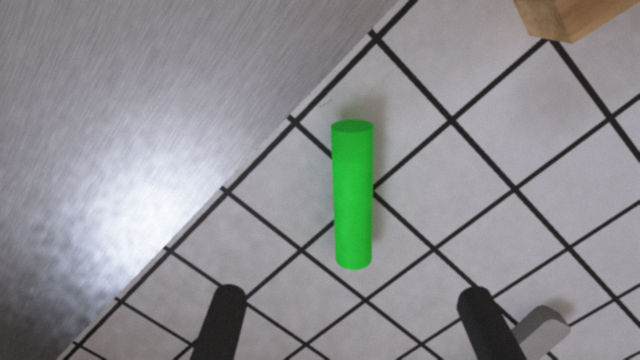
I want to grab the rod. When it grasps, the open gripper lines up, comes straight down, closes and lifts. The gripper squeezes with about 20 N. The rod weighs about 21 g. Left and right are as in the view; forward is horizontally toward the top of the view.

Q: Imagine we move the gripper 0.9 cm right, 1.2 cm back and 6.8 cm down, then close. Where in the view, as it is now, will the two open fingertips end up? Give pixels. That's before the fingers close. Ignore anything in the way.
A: (288, 223) and (429, 224)

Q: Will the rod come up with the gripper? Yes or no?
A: Yes

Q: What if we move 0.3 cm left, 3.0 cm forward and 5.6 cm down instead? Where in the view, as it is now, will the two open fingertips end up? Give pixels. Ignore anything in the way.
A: (258, 159) and (421, 159)

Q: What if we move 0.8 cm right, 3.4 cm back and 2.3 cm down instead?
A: (279, 318) and (445, 319)
